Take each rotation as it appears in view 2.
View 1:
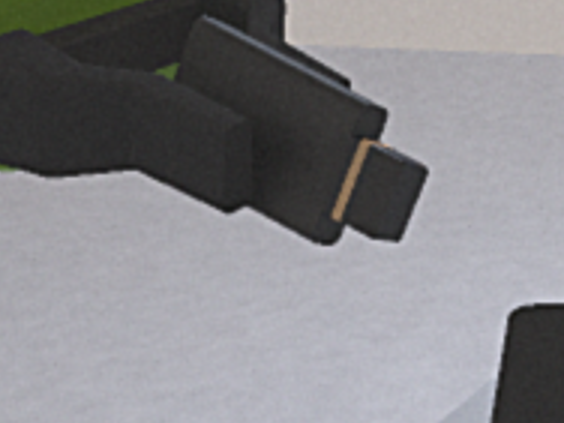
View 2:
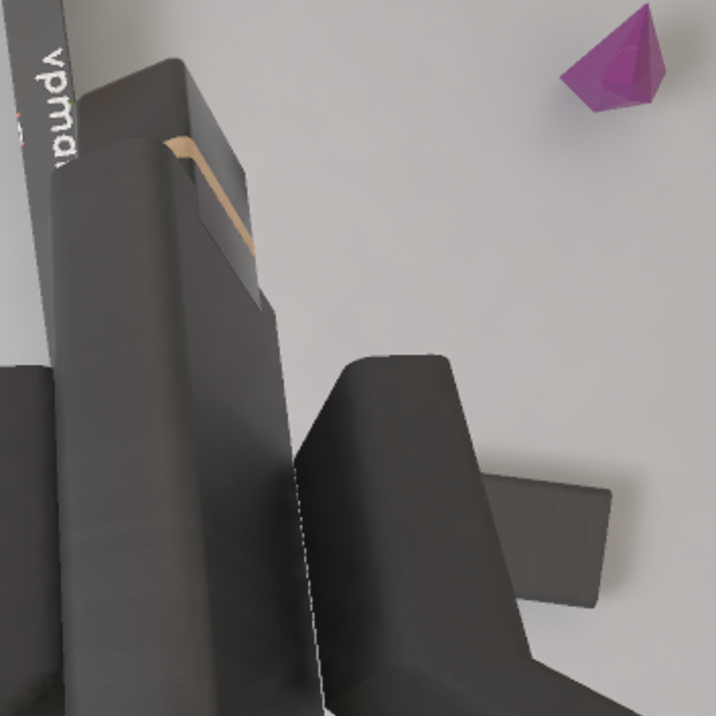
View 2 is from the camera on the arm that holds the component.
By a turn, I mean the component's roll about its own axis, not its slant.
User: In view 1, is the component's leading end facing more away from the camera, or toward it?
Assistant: Toward
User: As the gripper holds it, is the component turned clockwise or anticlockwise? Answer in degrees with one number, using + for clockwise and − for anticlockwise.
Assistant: -28.3
